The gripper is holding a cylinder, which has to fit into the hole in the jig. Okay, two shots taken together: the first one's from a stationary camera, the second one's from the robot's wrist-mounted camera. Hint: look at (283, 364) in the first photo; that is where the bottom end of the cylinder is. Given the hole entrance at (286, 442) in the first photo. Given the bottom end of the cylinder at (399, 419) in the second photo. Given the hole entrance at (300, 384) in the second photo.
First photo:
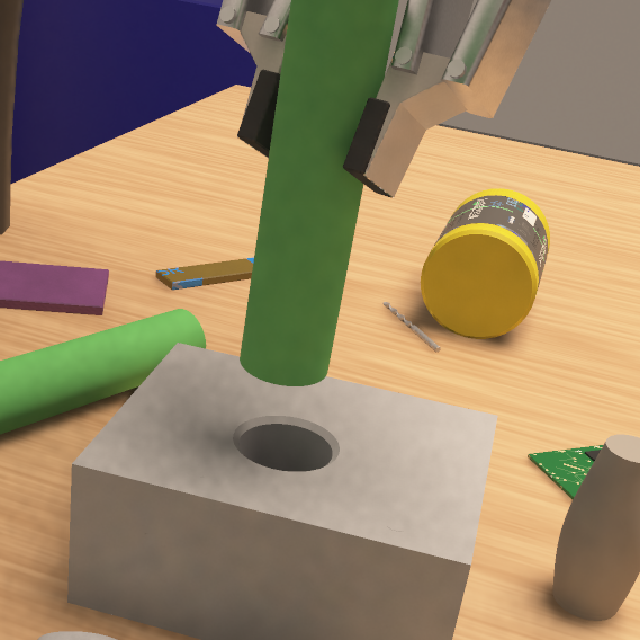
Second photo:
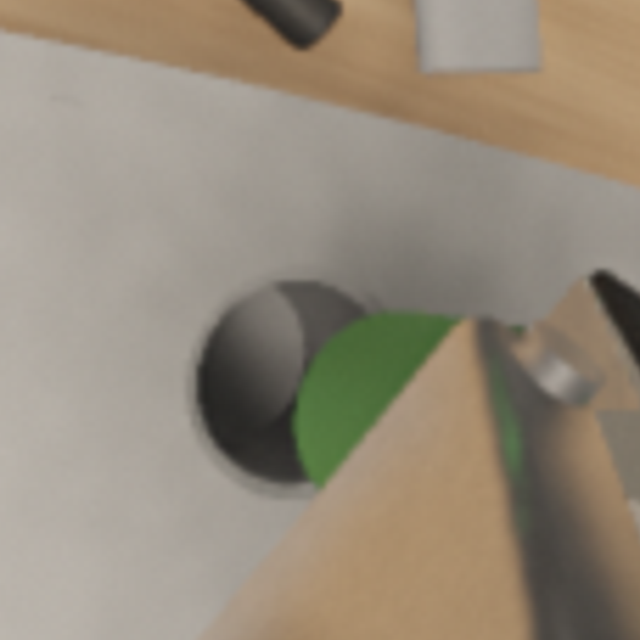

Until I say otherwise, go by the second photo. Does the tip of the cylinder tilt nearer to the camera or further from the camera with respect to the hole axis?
Further

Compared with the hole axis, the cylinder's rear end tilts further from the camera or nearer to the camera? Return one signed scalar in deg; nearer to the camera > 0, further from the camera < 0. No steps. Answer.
1.9

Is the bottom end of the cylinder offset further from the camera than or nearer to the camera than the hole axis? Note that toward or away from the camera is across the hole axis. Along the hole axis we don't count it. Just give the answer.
Further

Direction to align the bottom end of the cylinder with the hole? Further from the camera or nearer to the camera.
Nearer
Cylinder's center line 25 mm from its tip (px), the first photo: (296, 290)
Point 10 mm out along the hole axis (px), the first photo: (290, 415)
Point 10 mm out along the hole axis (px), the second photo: (323, 393)
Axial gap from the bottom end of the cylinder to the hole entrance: 27 mm
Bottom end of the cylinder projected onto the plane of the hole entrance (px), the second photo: (328, 392)
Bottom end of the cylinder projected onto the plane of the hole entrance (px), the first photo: (273, 438)
